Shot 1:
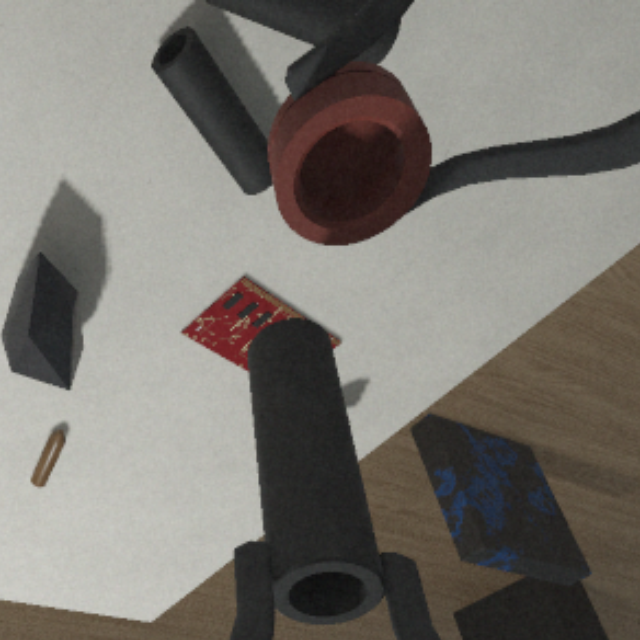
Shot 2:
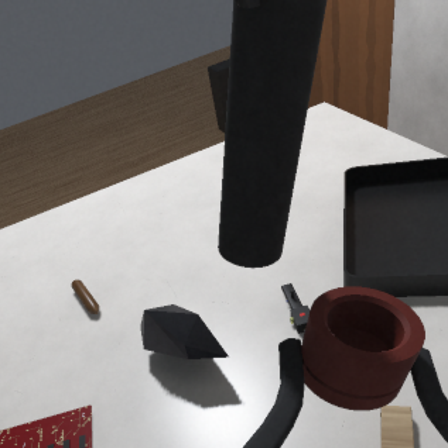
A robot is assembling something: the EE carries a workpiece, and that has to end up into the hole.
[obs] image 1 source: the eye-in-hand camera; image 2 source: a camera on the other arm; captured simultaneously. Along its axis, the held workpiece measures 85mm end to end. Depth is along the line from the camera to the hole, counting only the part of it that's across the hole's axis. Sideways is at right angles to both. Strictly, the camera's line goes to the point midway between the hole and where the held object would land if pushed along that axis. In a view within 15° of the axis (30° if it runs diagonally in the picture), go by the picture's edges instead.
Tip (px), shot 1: (288, 353)
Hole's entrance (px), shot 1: (351, 176)
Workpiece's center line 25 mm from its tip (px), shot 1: (297, 410)
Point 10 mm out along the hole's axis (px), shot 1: (358, 195)
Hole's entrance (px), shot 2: (366, 321)
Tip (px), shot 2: (249, 248)
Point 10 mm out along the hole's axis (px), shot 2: (375, 296)
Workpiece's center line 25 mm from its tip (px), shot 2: (257, 183)
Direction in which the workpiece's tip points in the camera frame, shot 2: [-0.02, 0.71, 0.70]
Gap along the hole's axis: 0.0017 m
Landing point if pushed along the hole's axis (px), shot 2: (249, 252)
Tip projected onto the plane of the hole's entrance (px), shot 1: (288, 350)
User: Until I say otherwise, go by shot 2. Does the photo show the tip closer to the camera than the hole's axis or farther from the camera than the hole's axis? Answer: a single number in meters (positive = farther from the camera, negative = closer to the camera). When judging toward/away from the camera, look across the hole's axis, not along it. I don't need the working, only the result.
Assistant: +0.0248
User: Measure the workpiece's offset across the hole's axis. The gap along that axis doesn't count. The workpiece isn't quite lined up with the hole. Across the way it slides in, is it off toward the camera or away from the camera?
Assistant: away
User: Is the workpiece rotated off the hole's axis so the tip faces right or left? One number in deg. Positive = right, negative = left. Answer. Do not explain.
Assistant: 0
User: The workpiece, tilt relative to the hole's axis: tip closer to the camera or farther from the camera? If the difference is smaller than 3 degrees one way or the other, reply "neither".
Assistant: neither
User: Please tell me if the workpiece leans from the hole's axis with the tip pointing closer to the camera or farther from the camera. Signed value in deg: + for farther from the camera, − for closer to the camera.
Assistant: 0
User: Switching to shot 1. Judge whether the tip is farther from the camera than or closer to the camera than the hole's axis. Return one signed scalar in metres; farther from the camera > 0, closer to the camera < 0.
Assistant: +0.0425
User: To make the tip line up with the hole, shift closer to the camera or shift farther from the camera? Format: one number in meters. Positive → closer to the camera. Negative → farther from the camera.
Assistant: +0.0425
